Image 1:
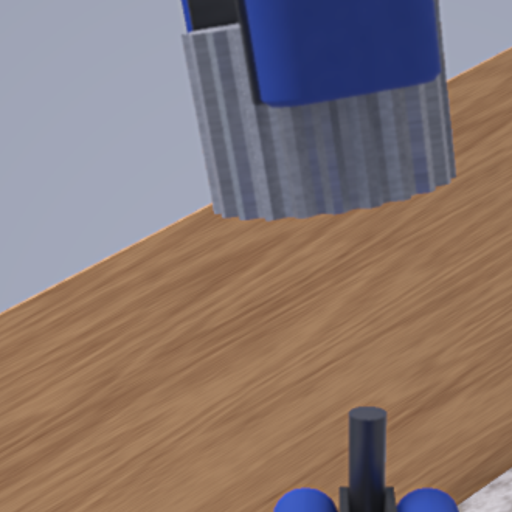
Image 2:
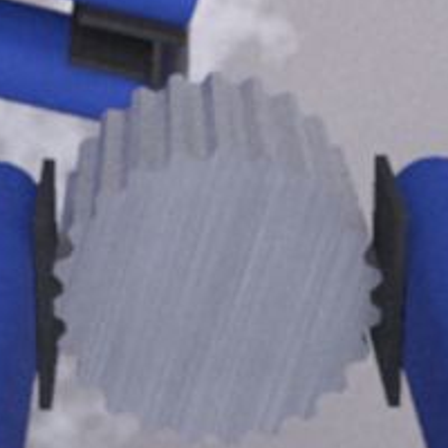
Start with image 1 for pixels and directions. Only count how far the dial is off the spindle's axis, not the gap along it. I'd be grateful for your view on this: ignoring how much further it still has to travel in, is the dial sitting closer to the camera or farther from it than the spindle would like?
farther

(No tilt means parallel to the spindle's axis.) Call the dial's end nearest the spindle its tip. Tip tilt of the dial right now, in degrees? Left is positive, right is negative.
-8°

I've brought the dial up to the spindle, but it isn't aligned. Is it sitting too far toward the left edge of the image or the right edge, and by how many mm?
The left edge, 5 mm

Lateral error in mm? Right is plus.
-5 mm
